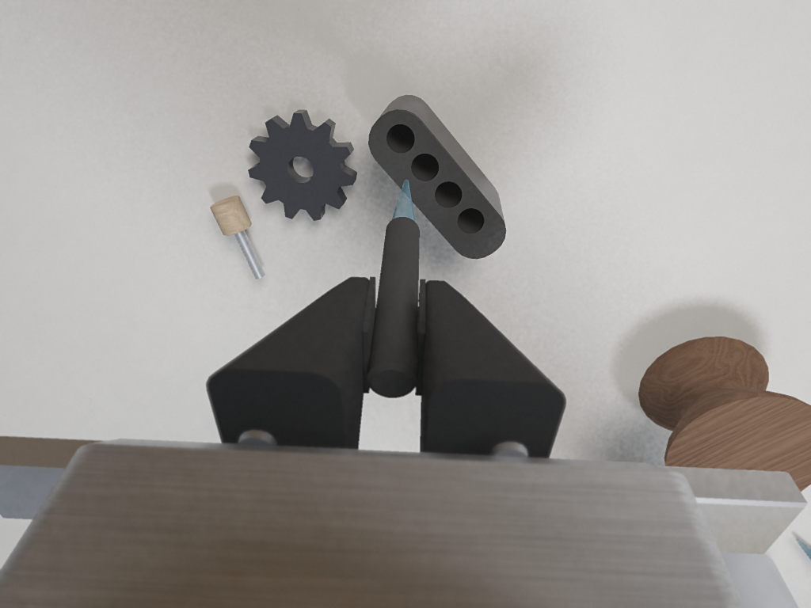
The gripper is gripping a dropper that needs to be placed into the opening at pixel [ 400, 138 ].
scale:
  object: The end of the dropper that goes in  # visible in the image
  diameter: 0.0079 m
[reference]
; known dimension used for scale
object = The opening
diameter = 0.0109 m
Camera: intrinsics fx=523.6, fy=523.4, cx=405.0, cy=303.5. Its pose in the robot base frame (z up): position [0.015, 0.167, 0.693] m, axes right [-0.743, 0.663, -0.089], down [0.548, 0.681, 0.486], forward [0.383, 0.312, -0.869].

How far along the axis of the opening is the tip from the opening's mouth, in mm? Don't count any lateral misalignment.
Unclear from nearly end-on: about 16 to 38 mm. A look from the side would settle it.
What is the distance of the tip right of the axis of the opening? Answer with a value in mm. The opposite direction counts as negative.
4.8
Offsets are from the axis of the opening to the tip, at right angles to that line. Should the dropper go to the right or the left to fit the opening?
It should go to the left.
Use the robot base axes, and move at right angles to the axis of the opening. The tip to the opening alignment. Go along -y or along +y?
-y
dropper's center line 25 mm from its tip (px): (403, 215)
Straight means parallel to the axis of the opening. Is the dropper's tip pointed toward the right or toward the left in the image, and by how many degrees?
Toward the left, 3°
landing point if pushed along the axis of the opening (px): (412, 160)
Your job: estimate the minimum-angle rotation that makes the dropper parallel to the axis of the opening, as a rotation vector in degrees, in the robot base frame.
[8, -2, 0]
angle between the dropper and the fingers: 1°
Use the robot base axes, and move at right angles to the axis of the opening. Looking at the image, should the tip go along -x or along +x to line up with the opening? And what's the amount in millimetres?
1.7 mm -x
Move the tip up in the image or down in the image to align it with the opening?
up
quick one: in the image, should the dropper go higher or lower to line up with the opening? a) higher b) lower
a
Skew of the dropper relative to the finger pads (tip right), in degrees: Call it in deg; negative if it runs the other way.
0
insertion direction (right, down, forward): [0.09, -0.49, 0.87]
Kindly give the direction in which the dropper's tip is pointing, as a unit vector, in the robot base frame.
[-0.04, -0.13, -0.99]
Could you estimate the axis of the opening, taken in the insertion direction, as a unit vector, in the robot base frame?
[0.00, 0.00, -1.00]
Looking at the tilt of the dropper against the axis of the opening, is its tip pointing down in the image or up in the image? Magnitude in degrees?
7° up
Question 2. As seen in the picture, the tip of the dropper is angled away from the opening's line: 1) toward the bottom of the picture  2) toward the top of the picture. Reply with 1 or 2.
2
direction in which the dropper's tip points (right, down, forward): [0.03, -0.59, 0.80]
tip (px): (406, 181)
